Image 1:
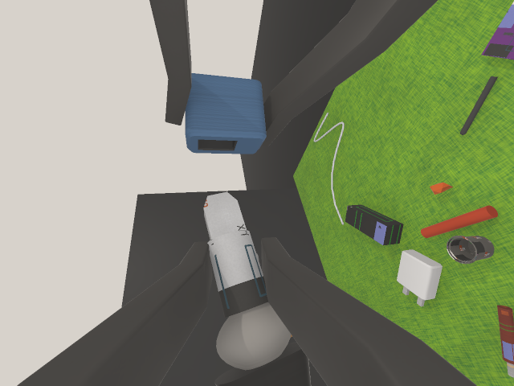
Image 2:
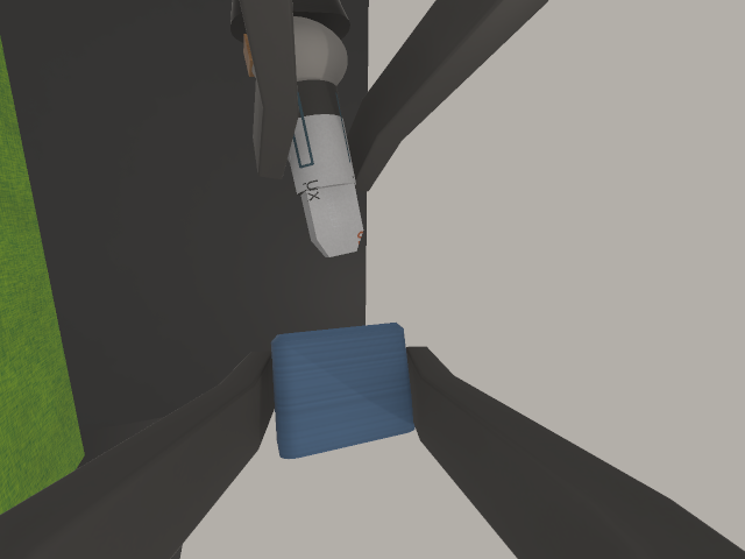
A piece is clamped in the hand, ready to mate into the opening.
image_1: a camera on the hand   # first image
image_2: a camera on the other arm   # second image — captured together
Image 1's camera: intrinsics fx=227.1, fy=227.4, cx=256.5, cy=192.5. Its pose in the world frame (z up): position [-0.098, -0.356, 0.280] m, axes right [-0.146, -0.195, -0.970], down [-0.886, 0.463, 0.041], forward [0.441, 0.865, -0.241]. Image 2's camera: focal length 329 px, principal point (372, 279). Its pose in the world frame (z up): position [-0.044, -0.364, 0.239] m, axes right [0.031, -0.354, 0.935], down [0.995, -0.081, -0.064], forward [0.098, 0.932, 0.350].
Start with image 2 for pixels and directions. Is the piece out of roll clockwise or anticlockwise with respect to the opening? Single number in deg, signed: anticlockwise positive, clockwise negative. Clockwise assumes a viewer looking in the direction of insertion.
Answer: 0.5

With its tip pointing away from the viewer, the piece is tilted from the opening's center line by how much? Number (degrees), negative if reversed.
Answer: 16.6

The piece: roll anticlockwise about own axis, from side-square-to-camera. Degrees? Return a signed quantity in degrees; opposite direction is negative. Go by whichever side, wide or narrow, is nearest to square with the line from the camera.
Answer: 15.8

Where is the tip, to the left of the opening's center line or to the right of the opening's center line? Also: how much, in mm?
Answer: left, 0.7 mm

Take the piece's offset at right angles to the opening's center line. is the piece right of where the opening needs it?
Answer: no

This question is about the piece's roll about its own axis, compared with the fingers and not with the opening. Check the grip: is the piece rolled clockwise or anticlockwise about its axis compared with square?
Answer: clockwise

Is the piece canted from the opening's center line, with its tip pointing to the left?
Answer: no

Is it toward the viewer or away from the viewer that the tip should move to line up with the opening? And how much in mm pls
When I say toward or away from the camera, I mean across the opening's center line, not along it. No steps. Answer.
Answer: toward, 5.5 mm

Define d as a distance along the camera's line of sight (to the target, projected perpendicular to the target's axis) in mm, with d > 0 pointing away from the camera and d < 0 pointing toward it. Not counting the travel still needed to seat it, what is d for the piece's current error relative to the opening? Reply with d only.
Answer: 5.5
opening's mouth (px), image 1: (217, 145)
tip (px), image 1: (217, 196)
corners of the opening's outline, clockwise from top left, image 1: (199, 140), (235, 141), (232, 150), (199, 149)
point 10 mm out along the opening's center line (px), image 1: (218, 162)
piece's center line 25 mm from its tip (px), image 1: (229, 239)
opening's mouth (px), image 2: (349, 327)
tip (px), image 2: (340, 254)
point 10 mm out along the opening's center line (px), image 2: (347, 298)
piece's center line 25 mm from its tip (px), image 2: (326, 186)
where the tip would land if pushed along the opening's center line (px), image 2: (347, 327)
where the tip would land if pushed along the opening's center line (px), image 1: (215, 149)
